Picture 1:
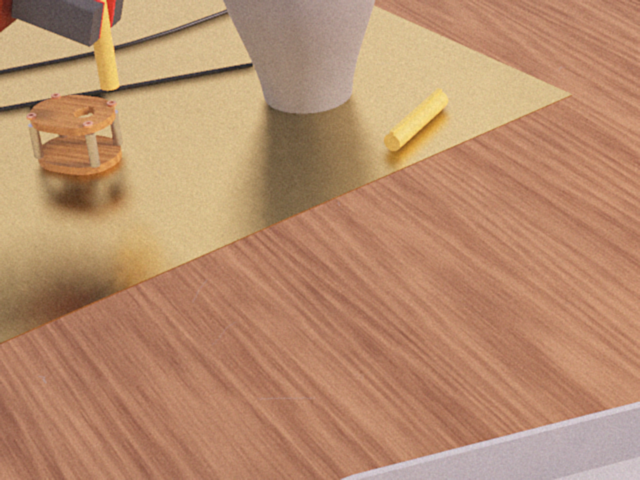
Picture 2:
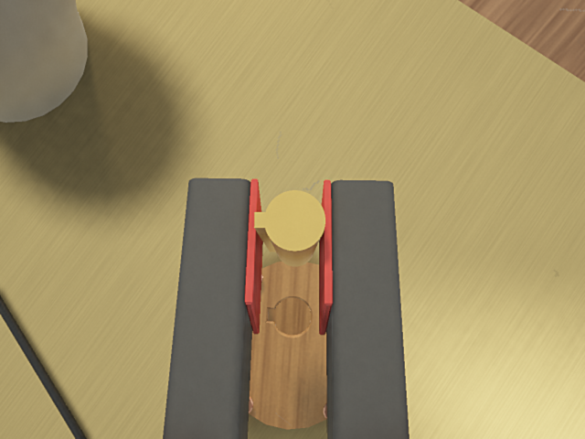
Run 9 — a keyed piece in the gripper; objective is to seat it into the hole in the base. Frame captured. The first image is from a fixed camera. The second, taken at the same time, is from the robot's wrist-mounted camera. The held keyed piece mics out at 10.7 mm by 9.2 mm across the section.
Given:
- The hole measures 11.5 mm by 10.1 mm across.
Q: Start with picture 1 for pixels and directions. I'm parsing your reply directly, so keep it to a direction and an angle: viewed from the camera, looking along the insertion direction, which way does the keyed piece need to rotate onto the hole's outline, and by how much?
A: clockwise 3°
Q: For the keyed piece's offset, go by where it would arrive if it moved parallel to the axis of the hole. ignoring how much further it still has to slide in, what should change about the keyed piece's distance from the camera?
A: make it farther
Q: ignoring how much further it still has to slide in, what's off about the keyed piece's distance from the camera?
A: it's too close
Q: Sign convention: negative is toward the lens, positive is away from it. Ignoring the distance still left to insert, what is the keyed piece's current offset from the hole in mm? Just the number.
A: -9
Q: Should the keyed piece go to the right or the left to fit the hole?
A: It should go to the left.
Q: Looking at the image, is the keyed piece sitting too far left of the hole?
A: No
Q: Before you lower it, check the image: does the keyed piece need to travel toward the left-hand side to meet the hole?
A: Yes
